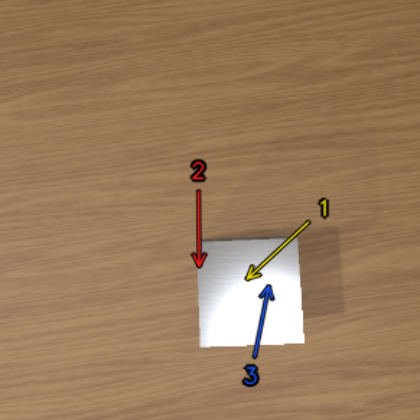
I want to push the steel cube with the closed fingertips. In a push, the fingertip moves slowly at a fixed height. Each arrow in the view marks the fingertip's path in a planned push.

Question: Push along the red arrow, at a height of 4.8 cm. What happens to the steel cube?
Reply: It slides, and turns counterclockwise by about 20° (seen from above).
